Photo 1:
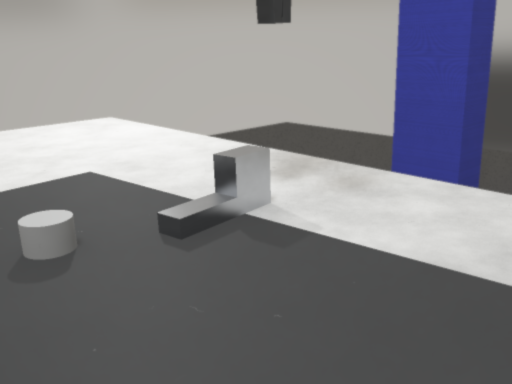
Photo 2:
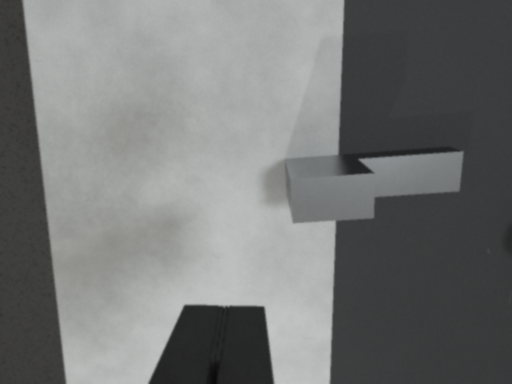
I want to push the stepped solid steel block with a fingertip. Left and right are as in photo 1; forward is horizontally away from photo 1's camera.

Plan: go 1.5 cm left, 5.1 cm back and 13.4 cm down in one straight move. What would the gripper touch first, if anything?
The stepped solid steel block
